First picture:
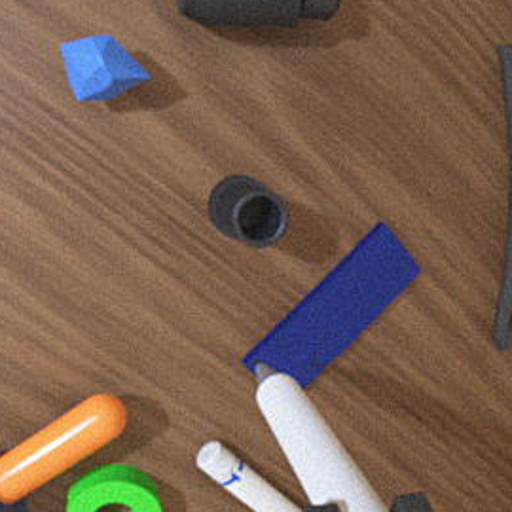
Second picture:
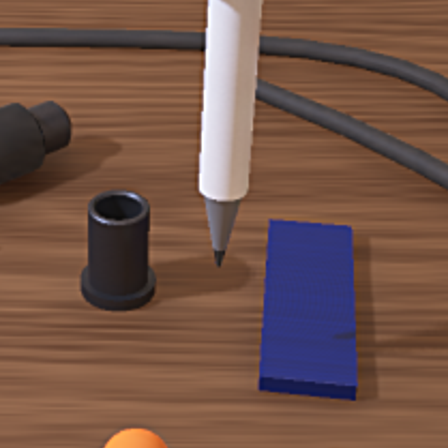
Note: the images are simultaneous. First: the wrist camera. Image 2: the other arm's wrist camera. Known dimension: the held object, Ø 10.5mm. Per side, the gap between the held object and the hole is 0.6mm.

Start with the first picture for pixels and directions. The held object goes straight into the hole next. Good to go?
No. Move the held object 38.0 mm up in the image. Then guide it straight in.
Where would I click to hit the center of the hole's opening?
(261, 219)
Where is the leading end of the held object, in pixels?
(256, 360)
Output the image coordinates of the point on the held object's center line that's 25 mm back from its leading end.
(282, 401)
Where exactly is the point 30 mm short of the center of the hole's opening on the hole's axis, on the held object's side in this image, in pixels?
(298, 242)
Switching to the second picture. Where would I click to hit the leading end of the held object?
(218, 265)
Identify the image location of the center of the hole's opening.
(118, 205)
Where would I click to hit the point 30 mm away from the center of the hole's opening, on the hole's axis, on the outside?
(120, 100)
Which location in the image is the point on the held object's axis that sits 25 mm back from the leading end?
(224, 171)
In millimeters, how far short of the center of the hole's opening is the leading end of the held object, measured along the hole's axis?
4.6 mm
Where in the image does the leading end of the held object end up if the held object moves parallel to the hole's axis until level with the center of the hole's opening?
(217, 281)
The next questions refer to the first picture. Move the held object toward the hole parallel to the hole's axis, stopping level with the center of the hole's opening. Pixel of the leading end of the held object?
(252, 354)
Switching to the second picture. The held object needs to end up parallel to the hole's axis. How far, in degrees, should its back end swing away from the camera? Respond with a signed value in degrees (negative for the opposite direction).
0
